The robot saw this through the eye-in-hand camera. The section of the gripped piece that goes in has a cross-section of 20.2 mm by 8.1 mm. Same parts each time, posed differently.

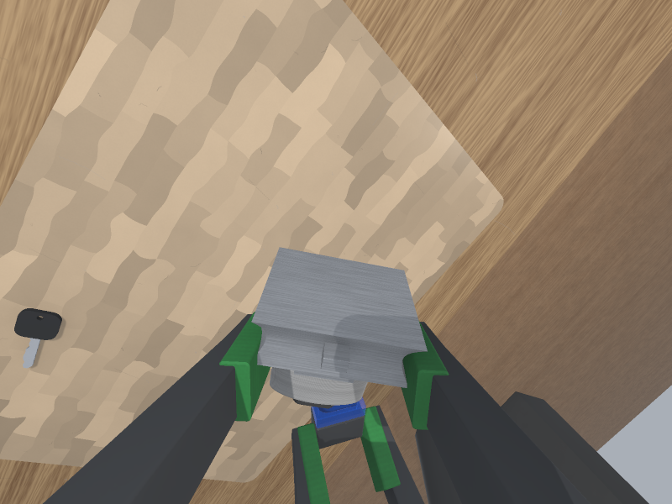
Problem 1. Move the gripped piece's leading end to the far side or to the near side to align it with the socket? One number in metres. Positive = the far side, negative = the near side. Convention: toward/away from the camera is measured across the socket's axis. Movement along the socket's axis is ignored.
0.0121
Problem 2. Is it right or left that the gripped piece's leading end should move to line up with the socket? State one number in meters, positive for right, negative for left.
0.0117
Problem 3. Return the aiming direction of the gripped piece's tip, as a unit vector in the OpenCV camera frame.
[-0.20, 0.84, 0.50]

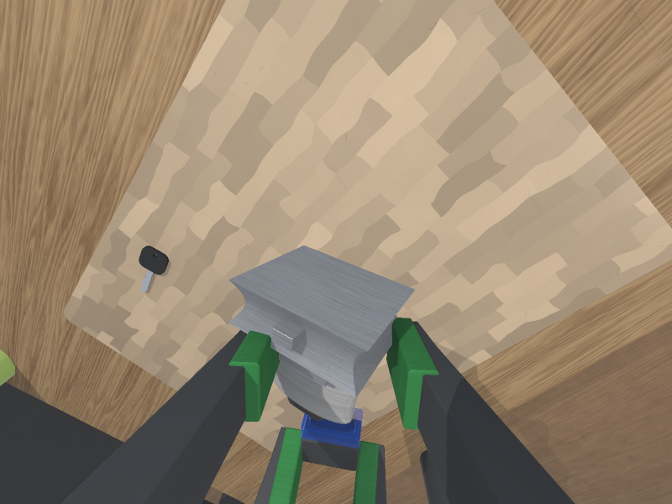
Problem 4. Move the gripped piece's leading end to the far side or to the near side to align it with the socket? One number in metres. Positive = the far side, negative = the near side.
-0.0017
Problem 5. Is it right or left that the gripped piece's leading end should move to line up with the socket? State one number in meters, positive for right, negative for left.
0.0111
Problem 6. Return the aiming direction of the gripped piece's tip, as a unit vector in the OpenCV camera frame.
[-0.15, 0.90, 0.41]
